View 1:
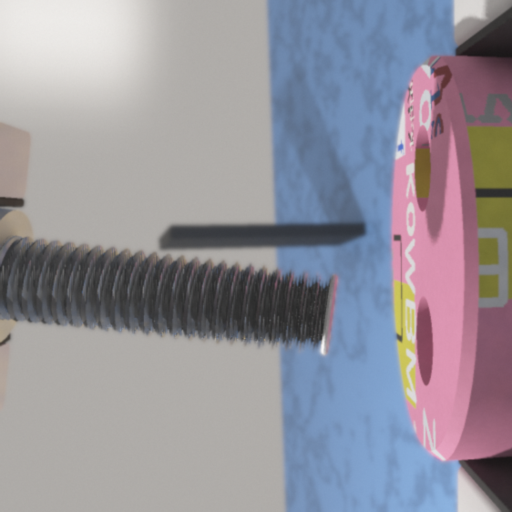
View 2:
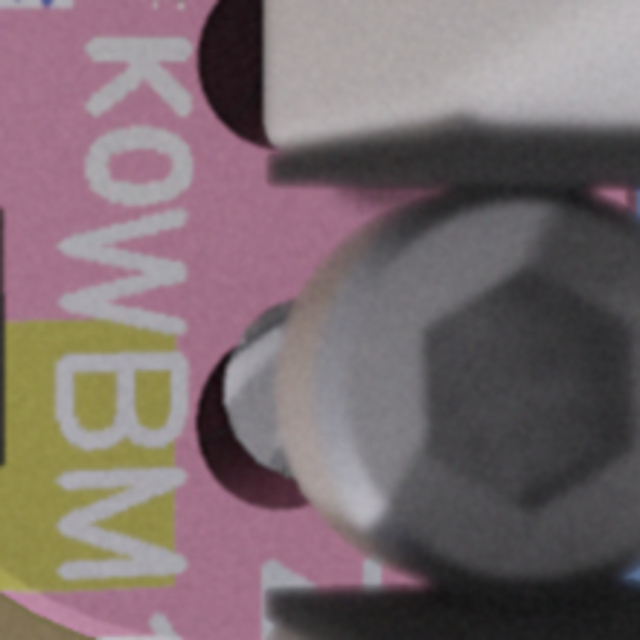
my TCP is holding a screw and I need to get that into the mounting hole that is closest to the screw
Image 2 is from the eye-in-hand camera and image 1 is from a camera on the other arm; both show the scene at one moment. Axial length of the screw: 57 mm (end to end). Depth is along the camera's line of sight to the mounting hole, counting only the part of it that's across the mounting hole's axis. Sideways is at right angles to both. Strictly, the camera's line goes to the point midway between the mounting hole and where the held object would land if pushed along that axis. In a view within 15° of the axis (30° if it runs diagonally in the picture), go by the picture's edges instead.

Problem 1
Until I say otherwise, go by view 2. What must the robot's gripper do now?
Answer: Swing the screw's back end 4° down in the image and 9° away from the camera, pivoting on its tip. Move the screw 2.7 mm down in the image and 3.3 mm away from the camera. Then slide it straight in.
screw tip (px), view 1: (333, 314)
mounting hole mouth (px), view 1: (424, 340)
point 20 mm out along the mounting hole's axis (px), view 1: (283, 346)
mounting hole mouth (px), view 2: (284, 419)
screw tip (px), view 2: (313, 388)
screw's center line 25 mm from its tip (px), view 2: (388, 388)
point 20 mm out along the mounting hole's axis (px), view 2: (368, 467)
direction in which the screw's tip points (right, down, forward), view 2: [-0.14, 0.07, 0.99]
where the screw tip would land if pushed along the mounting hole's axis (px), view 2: (263, 362)
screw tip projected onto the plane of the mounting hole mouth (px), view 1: (422, 311)
